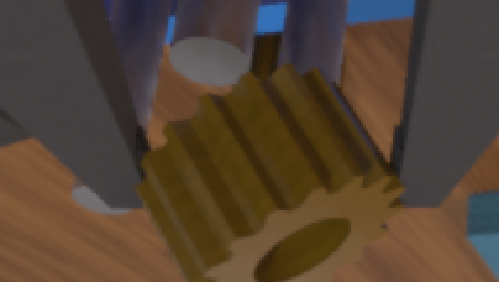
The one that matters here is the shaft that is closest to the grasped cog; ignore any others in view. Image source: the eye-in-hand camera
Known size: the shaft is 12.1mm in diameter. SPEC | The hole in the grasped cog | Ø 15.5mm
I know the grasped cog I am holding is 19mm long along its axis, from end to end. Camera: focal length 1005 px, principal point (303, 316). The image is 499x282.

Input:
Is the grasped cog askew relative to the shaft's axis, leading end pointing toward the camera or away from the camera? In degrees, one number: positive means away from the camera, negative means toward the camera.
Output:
7

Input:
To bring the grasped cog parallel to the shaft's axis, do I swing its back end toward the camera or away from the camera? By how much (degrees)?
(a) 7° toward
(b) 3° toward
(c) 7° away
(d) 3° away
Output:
c

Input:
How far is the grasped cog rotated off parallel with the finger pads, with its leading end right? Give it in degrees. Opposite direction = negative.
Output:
-29

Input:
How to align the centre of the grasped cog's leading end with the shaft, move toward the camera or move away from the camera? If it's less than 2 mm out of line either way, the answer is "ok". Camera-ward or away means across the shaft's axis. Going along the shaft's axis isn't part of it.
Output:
ok

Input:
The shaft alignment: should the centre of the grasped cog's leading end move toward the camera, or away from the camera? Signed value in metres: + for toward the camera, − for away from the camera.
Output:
0.0008

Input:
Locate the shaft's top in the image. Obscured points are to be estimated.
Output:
(209, 62)

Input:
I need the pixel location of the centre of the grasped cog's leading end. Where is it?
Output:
(239, 144)

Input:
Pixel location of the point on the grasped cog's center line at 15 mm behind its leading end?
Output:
(288, 227)

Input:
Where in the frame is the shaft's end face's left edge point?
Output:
(168, 54)

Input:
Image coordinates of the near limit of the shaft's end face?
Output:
(212, 38)

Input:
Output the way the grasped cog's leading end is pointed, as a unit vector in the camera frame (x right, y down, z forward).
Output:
[-0.48, -0.82, 0.31]

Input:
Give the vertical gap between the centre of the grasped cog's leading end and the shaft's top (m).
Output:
0.0123 m

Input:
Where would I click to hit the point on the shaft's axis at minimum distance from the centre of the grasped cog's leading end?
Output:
(197, 134)

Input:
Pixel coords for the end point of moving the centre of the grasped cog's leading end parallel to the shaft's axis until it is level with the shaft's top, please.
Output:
(250, 73)
